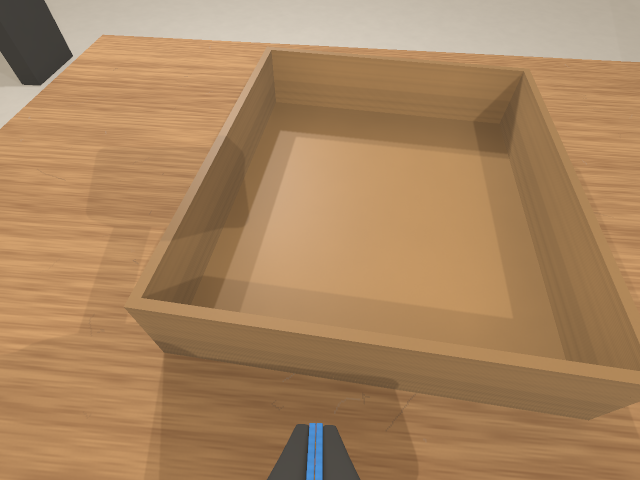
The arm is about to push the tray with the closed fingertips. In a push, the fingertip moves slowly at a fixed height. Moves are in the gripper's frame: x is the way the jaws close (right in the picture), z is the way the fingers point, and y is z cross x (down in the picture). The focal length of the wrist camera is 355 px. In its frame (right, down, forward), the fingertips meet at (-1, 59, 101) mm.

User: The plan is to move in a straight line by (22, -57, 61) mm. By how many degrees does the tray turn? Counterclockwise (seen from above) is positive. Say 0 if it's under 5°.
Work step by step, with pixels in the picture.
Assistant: The push goes from (315, 448) to (374, 227).
In the picture, it goes mostly up.
The center of mass is at (381, 193). Projected to the push's height, it's at (385, 170).
The push's line passes through the center of mass.
Pushing up, through the center of mass, slides it with almost no turn.
Answer: 0

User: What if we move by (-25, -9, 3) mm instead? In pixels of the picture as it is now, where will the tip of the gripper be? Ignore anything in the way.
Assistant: (231, 409)
